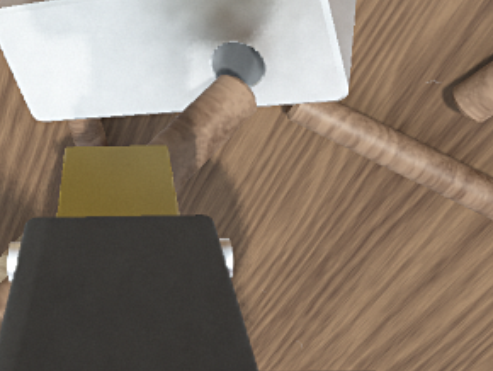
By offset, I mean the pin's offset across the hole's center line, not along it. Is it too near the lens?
No

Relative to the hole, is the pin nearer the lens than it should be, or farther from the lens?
Farther

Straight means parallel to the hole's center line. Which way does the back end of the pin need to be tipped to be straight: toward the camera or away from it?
The back end needs to be tipped toward the camera.

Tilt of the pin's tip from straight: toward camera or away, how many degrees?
Toward, 24°

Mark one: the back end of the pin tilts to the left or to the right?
left

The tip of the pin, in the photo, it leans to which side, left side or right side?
right

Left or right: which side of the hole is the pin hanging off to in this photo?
right
